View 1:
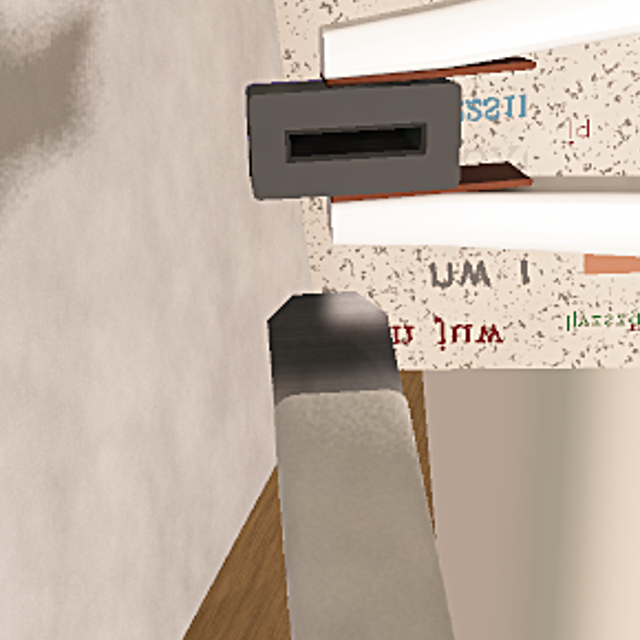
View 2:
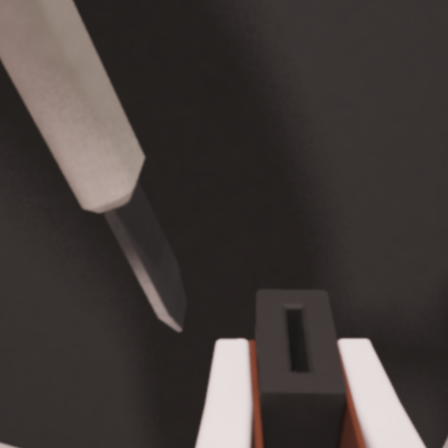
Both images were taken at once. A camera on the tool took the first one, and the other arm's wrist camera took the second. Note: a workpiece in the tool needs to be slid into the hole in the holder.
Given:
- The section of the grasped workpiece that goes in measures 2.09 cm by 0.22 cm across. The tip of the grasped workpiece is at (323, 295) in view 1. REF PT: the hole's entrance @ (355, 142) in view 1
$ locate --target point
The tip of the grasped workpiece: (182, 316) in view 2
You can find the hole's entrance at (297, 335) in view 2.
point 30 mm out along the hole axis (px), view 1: (377, 168)
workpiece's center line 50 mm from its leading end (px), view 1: (349, 485)
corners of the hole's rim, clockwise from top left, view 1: (289, 135), (422, 127), (421, 150), (290, 158)
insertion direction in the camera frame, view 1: [-0.02, -0.47, 0.88]
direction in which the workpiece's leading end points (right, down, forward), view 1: [-0.03, -0.74, 0.67]
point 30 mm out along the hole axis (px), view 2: (307, 209)
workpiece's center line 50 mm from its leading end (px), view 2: (76, 105)
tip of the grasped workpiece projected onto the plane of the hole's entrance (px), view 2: (182, 317)
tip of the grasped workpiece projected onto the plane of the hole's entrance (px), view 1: (323, 294)
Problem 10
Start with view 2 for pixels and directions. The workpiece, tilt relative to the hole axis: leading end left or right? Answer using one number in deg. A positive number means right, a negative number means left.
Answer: 20.3
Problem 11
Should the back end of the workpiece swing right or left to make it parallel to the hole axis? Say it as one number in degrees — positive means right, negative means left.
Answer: 20.3
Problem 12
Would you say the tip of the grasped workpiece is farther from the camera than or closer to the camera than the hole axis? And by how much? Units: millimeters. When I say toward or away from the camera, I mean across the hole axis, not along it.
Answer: farther, 6.0 mm
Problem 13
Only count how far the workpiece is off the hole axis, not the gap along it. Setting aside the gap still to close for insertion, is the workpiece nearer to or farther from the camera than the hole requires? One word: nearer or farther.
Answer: farther
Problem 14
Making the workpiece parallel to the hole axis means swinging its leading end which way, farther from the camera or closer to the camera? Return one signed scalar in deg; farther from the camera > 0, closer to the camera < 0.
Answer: 0.3
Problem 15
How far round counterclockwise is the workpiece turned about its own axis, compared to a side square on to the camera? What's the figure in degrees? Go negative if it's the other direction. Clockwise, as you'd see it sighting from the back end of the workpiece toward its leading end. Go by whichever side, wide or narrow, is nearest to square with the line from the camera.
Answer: -19.7
